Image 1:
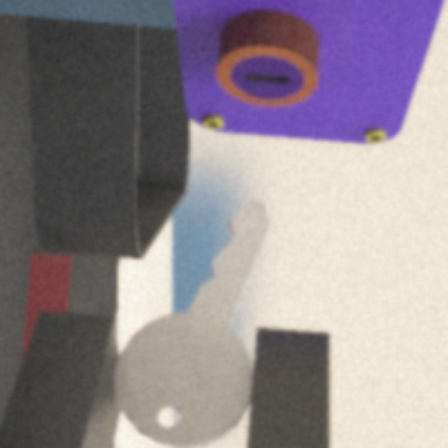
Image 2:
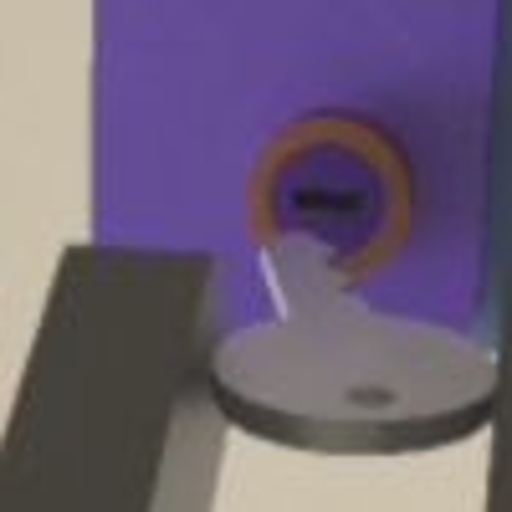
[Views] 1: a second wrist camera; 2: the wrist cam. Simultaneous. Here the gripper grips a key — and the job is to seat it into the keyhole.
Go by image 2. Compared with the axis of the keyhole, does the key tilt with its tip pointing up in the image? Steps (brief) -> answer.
Tip at (297, 243)
30 mm back along its center line: (344, 355)
If it were straight, that would be at (245, 331)
The difference has a component of 28.9 px down in the image
At about 11.57 px/mm, that's 28.9 / 11.57 = 2.5 mm
Its rear end leans asin(2.5 / 30) = 5° that way, so its tip points up in the image
So: yes
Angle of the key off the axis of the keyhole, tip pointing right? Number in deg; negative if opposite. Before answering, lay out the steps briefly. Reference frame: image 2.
Tip at (297, 243)
30 mm back along its center line: (344, 355)
If it were straight, that would be at (245, 331)
The difference has a component of 95.7 px right
At about 11.91 px/mm, that's 95.7 / 11.91 = 8.0 mm
Its rear end leans asin(8.0 / 30) = 15° that way, so its tip points left
So: -15
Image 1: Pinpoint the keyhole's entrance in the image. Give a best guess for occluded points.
(267, 78)
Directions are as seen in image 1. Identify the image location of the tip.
(256, 203)
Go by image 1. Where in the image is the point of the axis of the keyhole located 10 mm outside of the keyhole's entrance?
(263, 127)
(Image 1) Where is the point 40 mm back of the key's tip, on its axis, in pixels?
(174, 404)
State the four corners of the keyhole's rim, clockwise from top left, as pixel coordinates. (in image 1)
(245, 72), (289, 76), (288, 83), (245, 80)
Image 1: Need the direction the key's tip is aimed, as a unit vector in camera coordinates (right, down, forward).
[0.33, -0.90, 0.27]
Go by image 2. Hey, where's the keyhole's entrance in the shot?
(326, 200)
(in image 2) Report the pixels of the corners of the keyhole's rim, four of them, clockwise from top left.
(291, 188), (362, 192), (361, 213), (290, 208)
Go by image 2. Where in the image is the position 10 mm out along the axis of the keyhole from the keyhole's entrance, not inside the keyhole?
(314, 221)
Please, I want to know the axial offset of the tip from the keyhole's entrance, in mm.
24.3 mm
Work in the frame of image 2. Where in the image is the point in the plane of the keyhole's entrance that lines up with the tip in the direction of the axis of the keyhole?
(328, 190)
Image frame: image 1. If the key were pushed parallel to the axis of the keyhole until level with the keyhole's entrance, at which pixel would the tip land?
(266, 81)
